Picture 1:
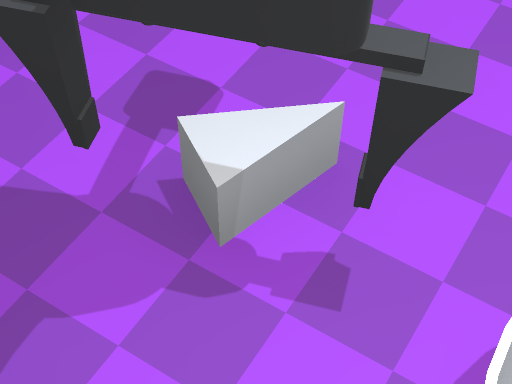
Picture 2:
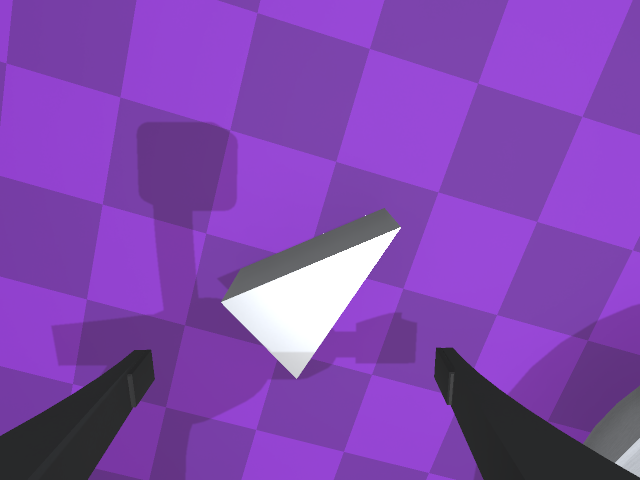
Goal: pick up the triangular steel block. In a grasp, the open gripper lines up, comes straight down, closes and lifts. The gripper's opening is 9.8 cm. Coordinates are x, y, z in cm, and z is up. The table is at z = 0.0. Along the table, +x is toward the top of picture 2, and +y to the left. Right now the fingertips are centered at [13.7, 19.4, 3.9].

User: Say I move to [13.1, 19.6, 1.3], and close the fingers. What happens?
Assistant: It slips out as the fingers close.

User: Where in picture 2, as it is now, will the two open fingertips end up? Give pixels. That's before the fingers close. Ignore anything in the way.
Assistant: [176, 343] and [412, 341]

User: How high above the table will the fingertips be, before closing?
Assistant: 1.3 cm

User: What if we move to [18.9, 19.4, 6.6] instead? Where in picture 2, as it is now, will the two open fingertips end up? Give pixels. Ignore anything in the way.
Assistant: [94, 239] and [475, 236]

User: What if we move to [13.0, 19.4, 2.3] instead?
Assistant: [171, 357] and [422, 355]
